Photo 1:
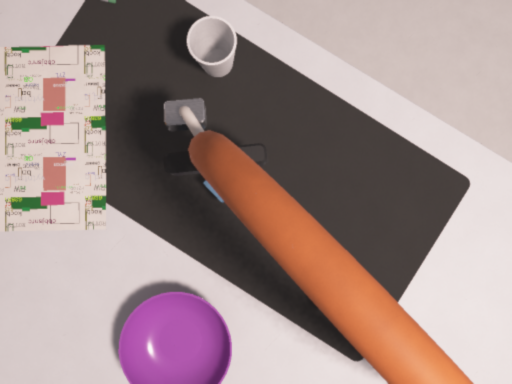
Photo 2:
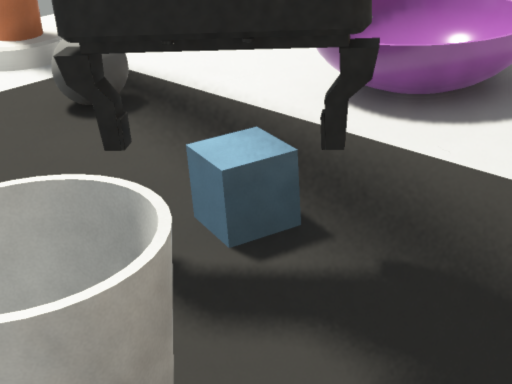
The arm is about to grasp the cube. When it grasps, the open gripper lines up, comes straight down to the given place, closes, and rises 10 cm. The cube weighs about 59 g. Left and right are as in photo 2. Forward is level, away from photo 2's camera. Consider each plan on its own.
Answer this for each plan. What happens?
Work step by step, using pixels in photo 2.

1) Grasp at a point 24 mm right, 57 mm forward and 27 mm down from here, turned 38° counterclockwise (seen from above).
Open fingertips: (200, 171) and (345, 131)
Their height above the table: 25 mm
Way in: a finger hits the cube at (199, 146).
Answer: A finger hits the cube on the way in.

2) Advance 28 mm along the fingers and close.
Open fingertips: (137, 201) and (324, 202)
Their height above the table: 23 mm
Way in: clear.
The fingers overlap it by 17 mm from their tips.
They meet a corner or a slope.
That's too steep for friction to hold.
Answer: It slips out as the fingers close.

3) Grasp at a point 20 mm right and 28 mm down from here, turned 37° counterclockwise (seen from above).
Open fingertips: (184, 226) and (351, 176)
Their height above the table: 23 mm
Way in: clear.
Between the pads: nothing. They close 4 mm to the side of it.
Answer: The fingers miss it, and close on air.

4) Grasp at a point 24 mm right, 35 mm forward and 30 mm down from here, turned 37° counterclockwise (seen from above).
Open fingertips: (198, 195) and (350, 152)
Their height above the table: 21 mm
Way in: clear.
The fingers overlap it by 19 mm from their tips.
Width at the pads: 40 mm
Once gripped, the pads press on it head-on.
Weight: about 59 g
Center of mass: (243, 184), 0 mm horizontally from the middle of where it's gripped
The pads can hold that.
Answer: It's held firmly, and lifts cleanly.

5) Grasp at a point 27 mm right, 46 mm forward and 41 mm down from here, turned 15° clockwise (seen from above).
Open fingertips: (209, 174) and (366, 192)
Their height above the table: 10 mm
Way in: clear.
The fingers overlap it by 30 mm from their tips.
They meet a corner or a slope.
That's too steep for friction to hold.
Answer: It slips out as the fingers close.

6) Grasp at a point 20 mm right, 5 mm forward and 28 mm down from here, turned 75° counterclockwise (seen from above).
Open fingertips: (229, 238) and (303, 158)
Their height above the table: 23 mm
Way in: clear.
The fingers overlap it by 17 mm from their tips.
They meet a corner or a slope.
That's too steep for friction to hold.
Answer: It slips out as the fingers close.
